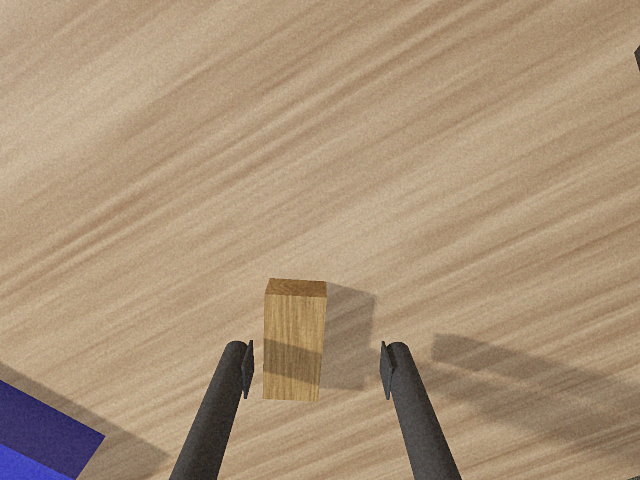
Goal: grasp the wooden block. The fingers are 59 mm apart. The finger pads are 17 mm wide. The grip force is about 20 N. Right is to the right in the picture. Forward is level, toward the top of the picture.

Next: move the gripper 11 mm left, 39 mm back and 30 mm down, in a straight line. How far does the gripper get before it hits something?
About 34 mm
